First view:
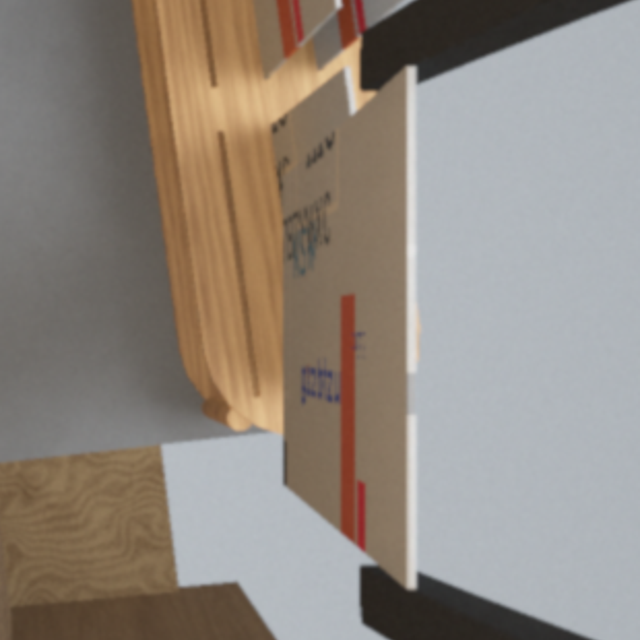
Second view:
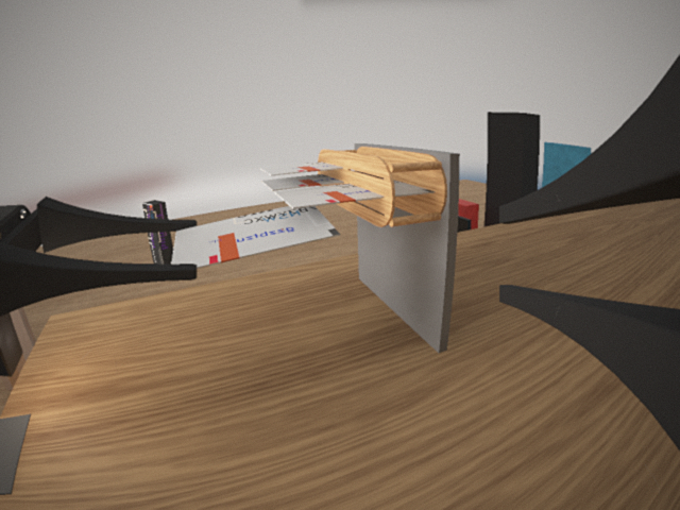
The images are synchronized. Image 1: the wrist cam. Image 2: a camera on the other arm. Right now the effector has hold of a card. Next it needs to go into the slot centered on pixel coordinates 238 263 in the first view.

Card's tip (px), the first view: [285, 330]
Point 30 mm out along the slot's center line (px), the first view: [271, 254]
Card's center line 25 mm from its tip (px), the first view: [310, 330]
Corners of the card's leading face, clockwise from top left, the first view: [282, 185], [288, 184], [288, 476], [282, 476]
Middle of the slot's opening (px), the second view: [365, 206]
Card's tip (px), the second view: [324, 216]
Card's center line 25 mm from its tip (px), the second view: [281, 225]
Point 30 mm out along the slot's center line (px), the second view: [319, 211]
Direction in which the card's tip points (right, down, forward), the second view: [0.94, -0.23, 0.27]
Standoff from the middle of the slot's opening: 31.3 mm
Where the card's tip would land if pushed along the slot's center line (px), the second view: [374, 210]
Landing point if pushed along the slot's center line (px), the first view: [249, 330]
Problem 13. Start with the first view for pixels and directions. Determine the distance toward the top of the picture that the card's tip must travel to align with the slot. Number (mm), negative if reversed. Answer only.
+13.6
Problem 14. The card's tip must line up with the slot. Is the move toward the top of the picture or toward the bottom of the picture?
Up
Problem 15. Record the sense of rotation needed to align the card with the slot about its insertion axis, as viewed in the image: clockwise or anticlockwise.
anticlockwise
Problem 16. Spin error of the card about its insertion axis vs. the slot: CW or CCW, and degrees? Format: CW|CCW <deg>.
CW 7
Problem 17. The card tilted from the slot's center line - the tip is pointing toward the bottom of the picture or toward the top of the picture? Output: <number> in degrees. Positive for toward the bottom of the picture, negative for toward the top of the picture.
0
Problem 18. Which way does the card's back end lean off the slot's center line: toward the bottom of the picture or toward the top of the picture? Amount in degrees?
0 degrees
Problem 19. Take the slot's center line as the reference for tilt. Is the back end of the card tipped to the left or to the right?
left
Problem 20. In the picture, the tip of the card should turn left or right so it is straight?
left
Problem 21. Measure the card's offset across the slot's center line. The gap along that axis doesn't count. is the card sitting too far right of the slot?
yes
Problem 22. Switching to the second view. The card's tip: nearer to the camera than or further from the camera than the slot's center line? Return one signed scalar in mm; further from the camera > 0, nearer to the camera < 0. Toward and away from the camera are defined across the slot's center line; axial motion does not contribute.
-13.4
